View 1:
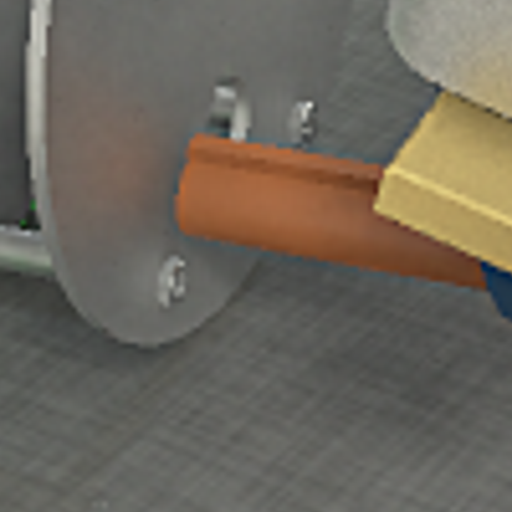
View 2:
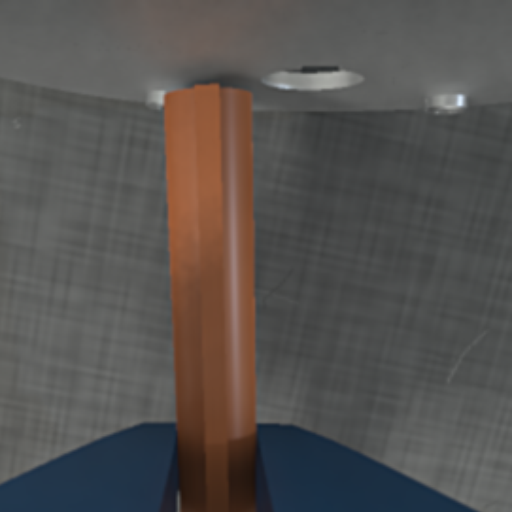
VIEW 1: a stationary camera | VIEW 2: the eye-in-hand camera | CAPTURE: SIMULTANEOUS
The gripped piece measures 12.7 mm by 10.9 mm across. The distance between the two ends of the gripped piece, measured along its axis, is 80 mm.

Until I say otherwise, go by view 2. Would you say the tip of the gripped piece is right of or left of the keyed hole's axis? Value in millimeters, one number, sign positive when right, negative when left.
-12.8
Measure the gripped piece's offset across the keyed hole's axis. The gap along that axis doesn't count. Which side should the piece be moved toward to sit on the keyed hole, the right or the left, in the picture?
right
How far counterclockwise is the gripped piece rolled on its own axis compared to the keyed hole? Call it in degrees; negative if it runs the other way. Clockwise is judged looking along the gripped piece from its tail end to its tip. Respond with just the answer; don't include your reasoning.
2
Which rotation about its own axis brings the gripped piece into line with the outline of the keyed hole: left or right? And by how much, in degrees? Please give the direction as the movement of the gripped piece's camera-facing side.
2° right
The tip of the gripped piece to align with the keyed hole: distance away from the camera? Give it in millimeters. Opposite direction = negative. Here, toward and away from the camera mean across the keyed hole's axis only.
-0.2
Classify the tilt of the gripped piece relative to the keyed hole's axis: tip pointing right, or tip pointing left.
left
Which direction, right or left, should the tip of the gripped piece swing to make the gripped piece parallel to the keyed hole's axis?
right
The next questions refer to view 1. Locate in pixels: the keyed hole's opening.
(227, 126)
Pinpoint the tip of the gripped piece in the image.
(196, 190)
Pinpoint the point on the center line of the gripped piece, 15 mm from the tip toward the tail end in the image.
(314, 211)
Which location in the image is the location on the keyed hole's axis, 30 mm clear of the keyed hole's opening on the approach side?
(457, 170)
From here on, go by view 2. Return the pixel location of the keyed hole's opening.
(312, 80)
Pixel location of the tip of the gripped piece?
(207, 95)
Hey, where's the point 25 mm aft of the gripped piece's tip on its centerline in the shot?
(213, 301)
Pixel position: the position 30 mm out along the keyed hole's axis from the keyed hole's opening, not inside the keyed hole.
(304, 328)
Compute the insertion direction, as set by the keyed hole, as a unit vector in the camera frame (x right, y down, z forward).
[0.01, -0.97, -0.26]
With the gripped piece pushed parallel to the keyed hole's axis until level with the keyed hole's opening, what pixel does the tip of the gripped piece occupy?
(207, 80)
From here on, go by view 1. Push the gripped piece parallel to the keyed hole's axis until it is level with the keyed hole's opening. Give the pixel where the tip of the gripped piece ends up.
(182, 187)
